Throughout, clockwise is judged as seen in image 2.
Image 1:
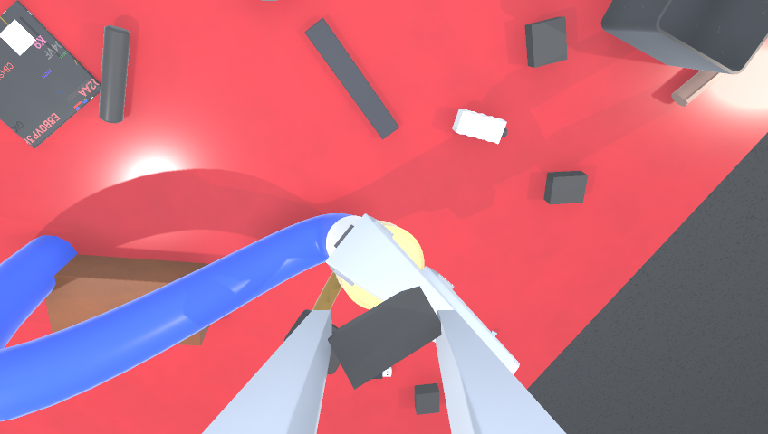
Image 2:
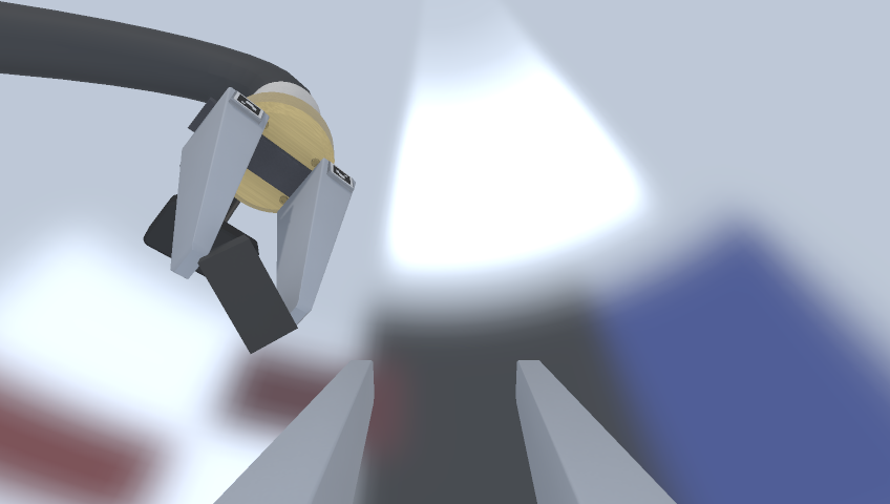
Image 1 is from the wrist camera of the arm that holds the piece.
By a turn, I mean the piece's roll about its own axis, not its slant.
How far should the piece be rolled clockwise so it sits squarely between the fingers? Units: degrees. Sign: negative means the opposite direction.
-30

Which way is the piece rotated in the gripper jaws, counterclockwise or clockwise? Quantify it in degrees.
30 degrees clockwise
